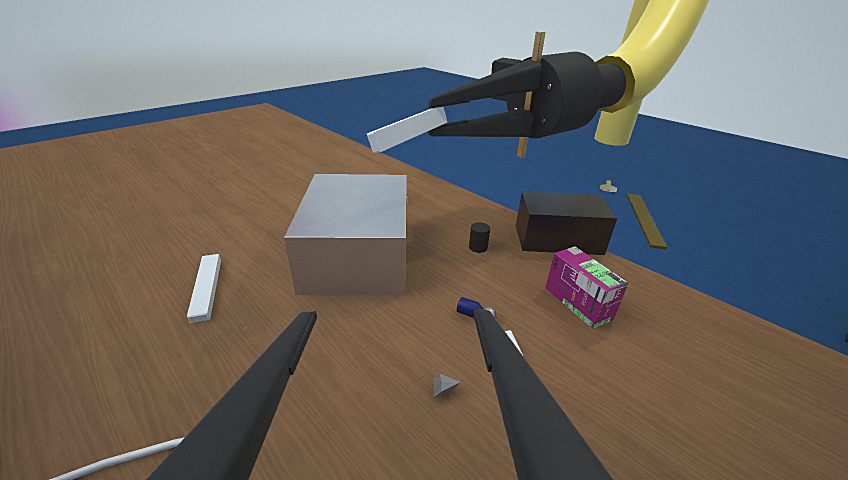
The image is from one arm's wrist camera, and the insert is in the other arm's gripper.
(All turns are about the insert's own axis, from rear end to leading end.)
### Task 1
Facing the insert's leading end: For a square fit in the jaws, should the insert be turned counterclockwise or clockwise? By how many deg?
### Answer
clockwise, 22 degrees
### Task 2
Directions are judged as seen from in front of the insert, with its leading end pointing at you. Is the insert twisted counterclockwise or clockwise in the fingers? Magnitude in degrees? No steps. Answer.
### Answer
counterclockwise, 22 degrees
